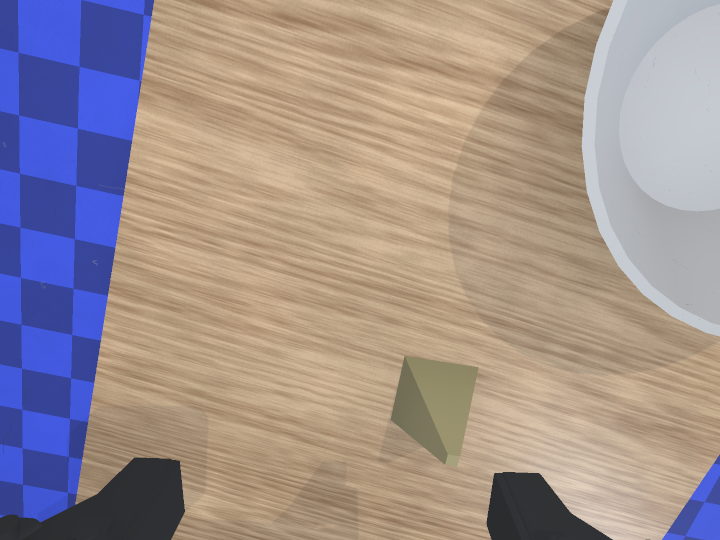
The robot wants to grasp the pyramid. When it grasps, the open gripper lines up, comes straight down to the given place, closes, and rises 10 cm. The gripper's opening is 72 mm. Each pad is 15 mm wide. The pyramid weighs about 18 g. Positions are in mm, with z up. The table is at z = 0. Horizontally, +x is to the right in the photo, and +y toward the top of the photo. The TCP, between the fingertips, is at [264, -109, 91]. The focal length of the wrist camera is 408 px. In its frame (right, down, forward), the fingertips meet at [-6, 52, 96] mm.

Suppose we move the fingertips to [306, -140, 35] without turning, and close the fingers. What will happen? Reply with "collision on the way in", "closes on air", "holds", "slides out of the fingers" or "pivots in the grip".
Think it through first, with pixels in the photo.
Open fingertips: [361, 437] and [548, 444]
Their height above the table: 35 mm
Way in: clear.
The fingers overlap it by 8 mm from their tips.
Width at the pads: 10 mm
Once gripped, the pads press on it about 20° from head-on.
Weight: about 18 g
Center of mass: [438, 410], 0 mm horizontally from the middle of where it's gripped
The pads can hold that.
Answer: holds

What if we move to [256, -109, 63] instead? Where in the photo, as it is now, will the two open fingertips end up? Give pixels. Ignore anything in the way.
[197, 412] and [435, 421]

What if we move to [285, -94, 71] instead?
[281, 381] and [547, 391]

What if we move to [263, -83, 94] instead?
[153, 393] and [495, 407]

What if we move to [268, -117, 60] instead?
[240, 428] and [470, 437]

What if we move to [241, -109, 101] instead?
[54, 522] and [394, 536]
